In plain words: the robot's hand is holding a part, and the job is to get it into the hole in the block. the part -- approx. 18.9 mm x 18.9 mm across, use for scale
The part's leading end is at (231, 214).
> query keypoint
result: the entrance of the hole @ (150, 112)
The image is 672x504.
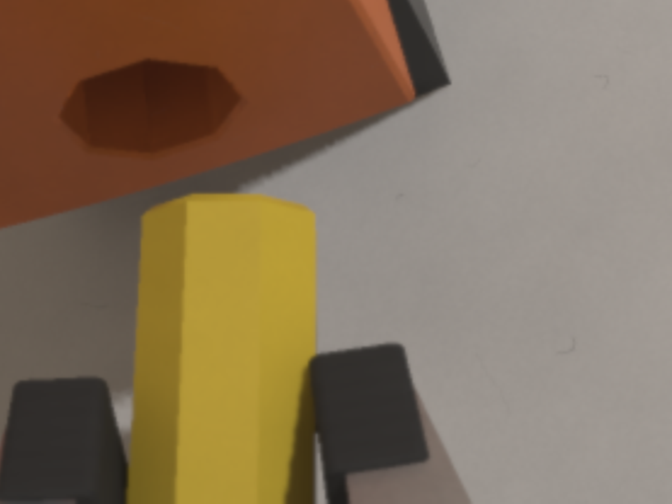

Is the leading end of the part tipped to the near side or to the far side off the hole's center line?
Near side
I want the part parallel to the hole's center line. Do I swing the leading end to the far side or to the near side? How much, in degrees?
11° to the far side
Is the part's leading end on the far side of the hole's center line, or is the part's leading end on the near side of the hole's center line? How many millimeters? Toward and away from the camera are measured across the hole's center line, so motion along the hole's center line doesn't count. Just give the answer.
8.0 mm to the far side
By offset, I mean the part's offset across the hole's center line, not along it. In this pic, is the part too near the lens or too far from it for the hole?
Too far
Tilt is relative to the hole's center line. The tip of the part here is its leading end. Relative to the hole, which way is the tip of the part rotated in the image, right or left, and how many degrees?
Right, 10 degrees
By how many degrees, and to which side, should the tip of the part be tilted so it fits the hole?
10° to the left
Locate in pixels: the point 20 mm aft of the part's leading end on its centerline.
(227, 383)
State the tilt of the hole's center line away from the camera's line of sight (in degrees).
58
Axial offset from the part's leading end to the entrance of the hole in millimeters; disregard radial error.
10.4 mm
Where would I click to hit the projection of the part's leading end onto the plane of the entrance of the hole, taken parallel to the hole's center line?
(218, 138)
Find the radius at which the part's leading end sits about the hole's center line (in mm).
10.8
